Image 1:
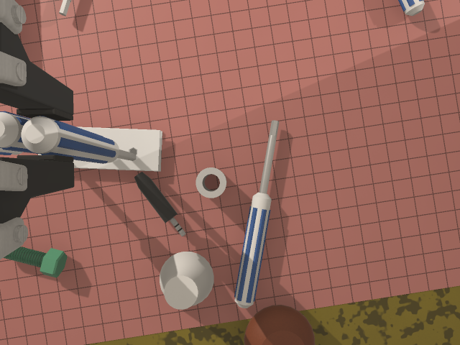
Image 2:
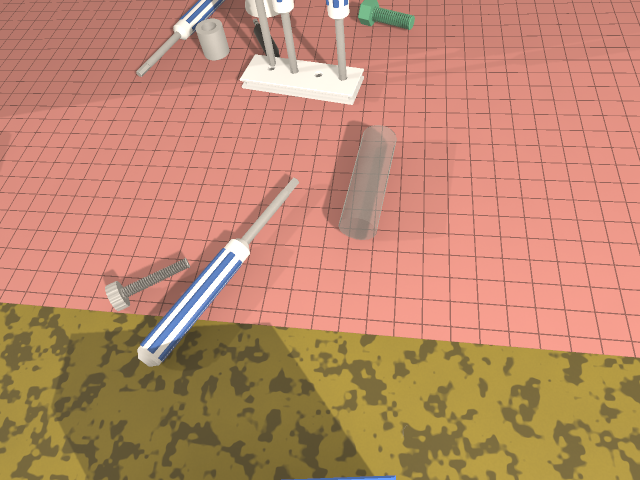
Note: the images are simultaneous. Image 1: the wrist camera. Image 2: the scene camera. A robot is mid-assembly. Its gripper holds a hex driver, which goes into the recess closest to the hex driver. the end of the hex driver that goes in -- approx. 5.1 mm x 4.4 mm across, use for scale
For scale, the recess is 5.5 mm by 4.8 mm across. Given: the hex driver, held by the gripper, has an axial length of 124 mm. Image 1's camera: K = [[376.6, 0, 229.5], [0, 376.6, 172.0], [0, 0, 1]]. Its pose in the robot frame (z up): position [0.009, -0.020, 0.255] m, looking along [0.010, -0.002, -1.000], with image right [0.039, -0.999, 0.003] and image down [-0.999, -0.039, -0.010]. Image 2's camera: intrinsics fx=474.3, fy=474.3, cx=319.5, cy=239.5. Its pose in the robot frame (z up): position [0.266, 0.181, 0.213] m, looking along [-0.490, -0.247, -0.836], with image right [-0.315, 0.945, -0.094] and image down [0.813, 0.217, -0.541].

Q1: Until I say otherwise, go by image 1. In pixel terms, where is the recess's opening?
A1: [133, 152]
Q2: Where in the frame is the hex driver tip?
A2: [133, 157]
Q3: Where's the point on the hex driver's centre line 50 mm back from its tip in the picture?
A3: [108, 151]
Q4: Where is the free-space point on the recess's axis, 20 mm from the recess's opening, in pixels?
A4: [124, 150]
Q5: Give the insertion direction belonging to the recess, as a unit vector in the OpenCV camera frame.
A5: [0.00, 0.01, 1.00]
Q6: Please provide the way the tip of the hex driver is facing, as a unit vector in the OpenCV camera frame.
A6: [0.00, 0.02, 1.00]
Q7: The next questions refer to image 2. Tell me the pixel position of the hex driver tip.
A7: [272, 64]
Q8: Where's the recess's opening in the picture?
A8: [271, 67]
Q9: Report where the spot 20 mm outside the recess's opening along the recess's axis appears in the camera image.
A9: [265, 41]
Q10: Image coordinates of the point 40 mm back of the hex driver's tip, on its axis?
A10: [261, 9]
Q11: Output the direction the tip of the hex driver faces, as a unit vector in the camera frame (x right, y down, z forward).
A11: [0.09, 0.53, 0.84]
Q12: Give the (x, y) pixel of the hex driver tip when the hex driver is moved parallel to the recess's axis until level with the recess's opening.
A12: [272, 64]
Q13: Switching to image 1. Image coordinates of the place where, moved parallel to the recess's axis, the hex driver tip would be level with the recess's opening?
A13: [133, 157]
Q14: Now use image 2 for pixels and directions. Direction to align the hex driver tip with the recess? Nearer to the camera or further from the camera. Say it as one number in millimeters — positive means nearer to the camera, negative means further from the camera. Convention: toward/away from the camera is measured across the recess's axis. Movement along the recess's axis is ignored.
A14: +3
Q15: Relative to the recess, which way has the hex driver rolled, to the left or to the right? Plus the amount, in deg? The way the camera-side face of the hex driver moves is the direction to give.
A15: Unclear from this view: somewhere between 8 deg left and 23 deg right. A closer look or another angle would help.
